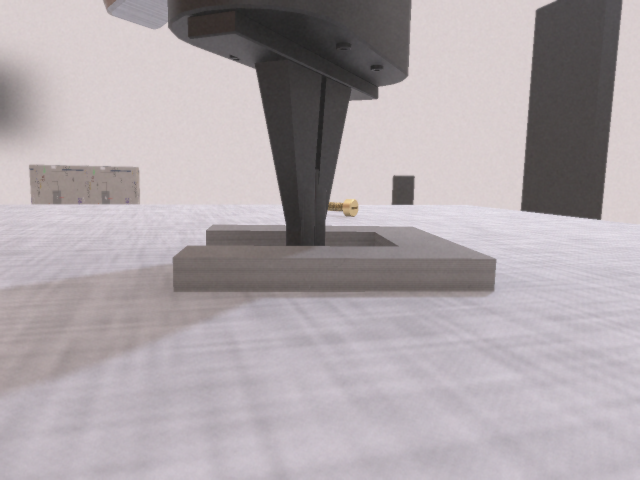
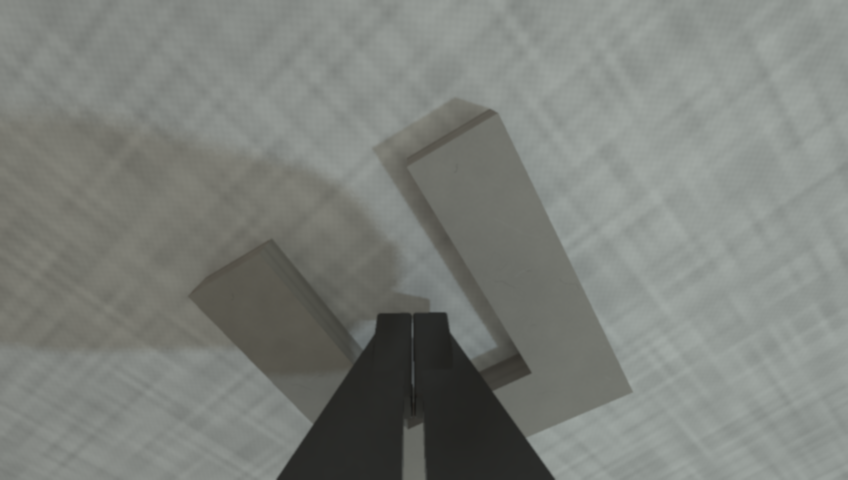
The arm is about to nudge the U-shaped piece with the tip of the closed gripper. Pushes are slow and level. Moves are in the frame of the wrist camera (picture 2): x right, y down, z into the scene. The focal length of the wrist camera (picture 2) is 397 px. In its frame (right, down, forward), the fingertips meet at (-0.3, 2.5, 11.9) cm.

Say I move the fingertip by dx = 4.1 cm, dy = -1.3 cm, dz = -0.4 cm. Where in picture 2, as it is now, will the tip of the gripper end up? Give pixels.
(553, 279)

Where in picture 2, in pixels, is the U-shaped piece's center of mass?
(439, 352)

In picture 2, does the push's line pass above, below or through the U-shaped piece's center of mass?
Above it

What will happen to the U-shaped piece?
It slides, and turns clockwise by about 10° (seen from above).
